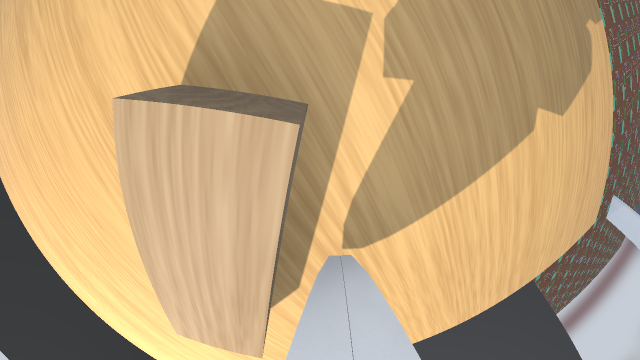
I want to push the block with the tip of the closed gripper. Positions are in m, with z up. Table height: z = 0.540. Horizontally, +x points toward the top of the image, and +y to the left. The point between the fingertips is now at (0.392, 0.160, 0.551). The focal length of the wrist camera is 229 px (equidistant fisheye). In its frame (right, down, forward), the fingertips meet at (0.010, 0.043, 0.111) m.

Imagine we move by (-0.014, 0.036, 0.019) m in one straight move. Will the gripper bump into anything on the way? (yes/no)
yes
